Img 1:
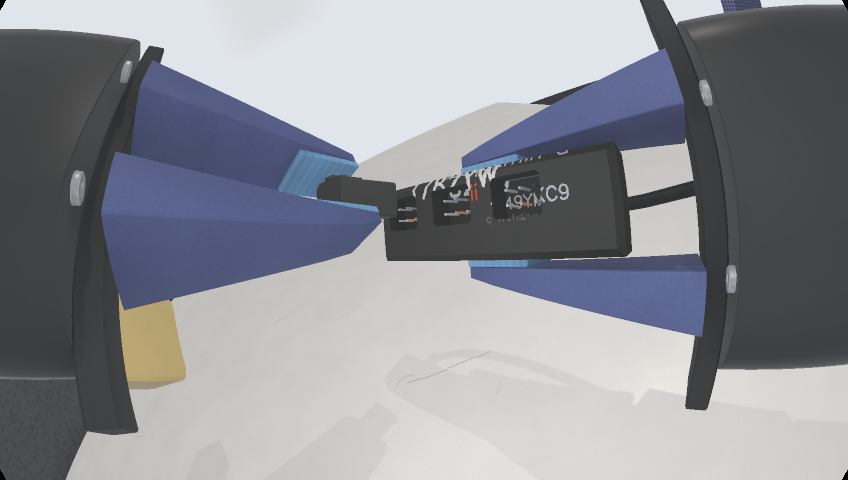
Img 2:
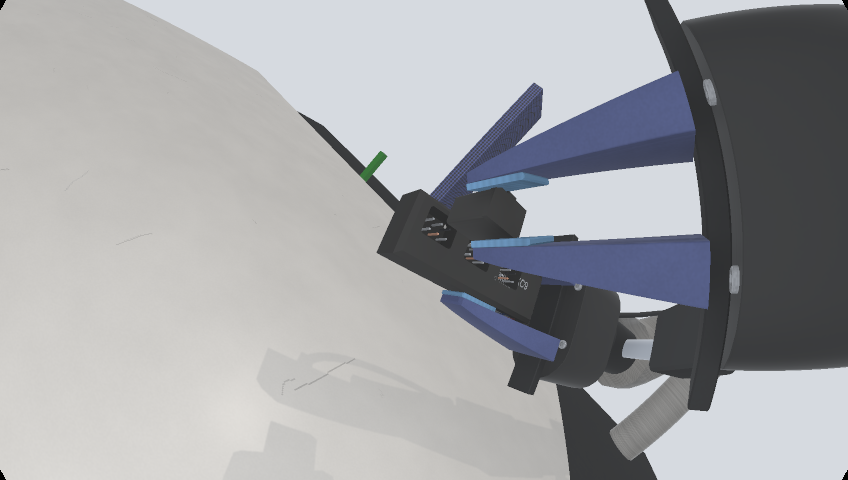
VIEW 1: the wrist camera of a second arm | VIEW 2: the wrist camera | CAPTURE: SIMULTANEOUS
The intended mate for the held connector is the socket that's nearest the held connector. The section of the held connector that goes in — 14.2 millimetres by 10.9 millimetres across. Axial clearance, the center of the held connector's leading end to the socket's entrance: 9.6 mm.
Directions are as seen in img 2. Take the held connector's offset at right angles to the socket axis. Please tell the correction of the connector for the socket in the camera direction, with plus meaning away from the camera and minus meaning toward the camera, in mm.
-3.8 mm
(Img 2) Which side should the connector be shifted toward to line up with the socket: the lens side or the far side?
the lens side
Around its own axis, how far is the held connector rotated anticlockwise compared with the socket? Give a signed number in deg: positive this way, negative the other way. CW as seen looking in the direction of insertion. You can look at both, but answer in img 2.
-1
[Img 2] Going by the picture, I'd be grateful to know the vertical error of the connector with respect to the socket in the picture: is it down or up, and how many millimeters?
Up, 1.9 mm
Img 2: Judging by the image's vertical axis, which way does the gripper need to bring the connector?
Down
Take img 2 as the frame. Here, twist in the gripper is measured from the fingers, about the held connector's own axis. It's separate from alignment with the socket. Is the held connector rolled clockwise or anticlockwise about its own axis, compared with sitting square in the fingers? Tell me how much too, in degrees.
clockwise, 32°
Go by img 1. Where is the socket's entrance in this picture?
x=402, y=214
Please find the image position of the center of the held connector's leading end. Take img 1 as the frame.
x=383, y=202
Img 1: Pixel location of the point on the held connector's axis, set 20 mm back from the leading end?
x=328, y=199
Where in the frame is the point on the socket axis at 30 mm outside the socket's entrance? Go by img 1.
x=325, y=214
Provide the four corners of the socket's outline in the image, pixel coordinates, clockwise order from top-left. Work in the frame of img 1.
x=388, y=201, x=415, y=195, x=417, y=228, x=390, y=231
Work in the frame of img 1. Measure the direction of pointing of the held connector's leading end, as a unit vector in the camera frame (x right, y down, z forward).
[0.71, -0.04, 0.70]
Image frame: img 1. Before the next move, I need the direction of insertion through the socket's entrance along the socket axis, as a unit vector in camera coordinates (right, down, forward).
[0.70, -0.05, 0.71]
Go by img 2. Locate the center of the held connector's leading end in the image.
x=464, y=219
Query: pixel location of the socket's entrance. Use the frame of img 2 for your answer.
x=441, y=227
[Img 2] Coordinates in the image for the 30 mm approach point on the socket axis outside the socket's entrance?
x=501, y=221
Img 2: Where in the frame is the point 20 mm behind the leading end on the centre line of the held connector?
x=507, y=212
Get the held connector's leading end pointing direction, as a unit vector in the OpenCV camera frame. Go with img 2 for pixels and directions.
[-0.55, 0.05, 0.84]
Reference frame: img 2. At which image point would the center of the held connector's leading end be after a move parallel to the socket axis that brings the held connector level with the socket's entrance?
x=448, y=221
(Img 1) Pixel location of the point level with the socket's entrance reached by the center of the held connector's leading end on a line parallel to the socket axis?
x=405, y=203
